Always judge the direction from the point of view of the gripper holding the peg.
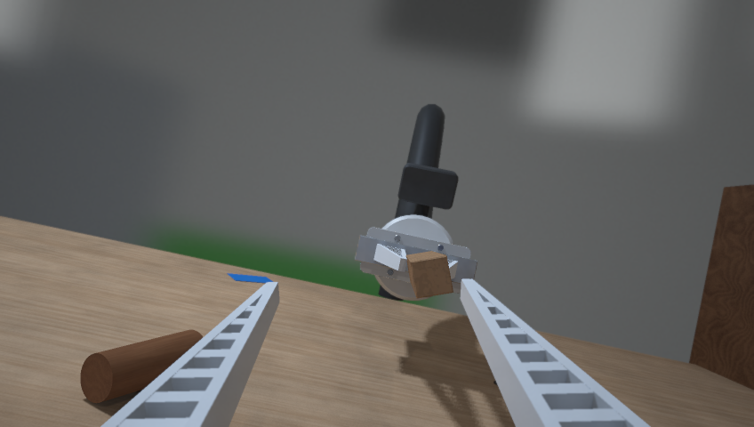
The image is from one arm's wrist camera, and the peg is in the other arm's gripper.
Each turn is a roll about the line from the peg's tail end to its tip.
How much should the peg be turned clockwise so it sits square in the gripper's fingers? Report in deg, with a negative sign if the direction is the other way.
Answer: -22
